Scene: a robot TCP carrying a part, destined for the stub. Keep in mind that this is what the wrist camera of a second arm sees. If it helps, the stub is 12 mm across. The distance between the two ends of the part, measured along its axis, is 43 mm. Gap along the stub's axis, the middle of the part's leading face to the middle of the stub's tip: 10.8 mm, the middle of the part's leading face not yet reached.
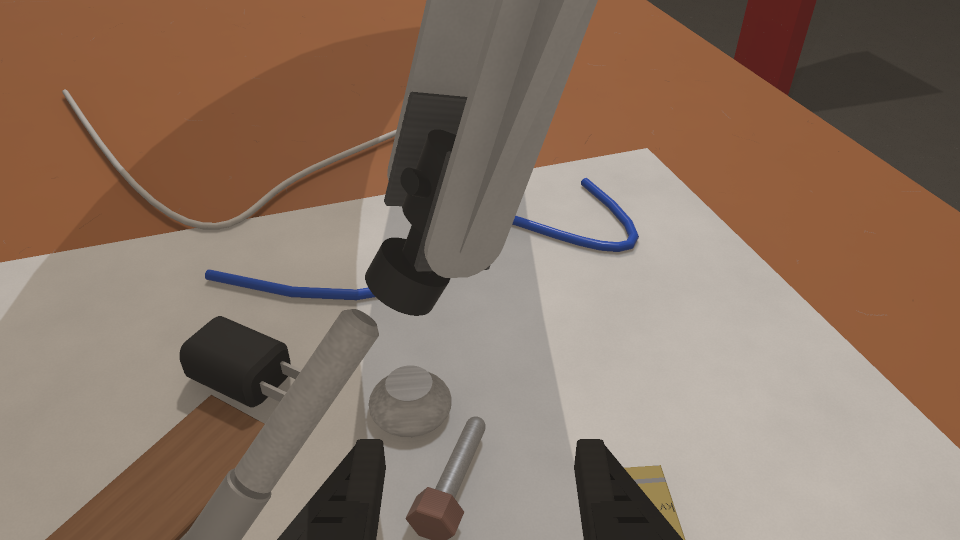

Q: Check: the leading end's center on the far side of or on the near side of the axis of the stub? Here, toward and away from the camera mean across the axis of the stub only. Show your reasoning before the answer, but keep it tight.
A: Leading end at (399, 291), stub at (364, 317)
Gap along the axis ≈ 10.8 mm
Pushed straight on, it lands at (377, 322)
Its miss has a component of 2.8 px to the far side
Scale that way ≈ 1.03 px/mm
Offset = 2.8 / 1.03 = 2.7 mm
=> far side

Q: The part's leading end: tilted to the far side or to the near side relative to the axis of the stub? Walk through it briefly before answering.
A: If it were straight, the part would be seen about 77° from end-on
It's seen about 60° from end-on
Its back end leans 77 - 60 = 17° to the near side, so its leading end points to the far side
=> far side

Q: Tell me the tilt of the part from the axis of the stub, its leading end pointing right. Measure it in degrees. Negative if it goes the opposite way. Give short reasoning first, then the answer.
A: Leading end at (399, 291)
10 mm back along its center line: (415, 262)
If it were straight, that would be at (419, 261)
The difference has a component of 2.4 px left
At about 3.76 px/mm, that's 2.4 / 3.76 = 0.6 mm
Its back end leans asin(0.6 / 10) = 3° that way, so its leading end points right
=> 3

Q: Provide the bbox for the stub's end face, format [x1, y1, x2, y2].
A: [351, 308, 376, 326]

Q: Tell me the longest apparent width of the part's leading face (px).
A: 75

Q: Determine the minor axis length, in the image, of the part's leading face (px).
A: 37

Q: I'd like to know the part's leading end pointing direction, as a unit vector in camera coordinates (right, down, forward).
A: [-0.49, 0.76, 0.42]

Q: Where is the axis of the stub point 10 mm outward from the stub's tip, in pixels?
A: (385, 287)

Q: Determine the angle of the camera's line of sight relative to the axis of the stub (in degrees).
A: 74

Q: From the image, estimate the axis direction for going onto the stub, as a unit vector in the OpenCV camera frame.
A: [-0.57, 0.81, 0.14]

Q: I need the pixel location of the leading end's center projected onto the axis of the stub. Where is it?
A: (386, 285)
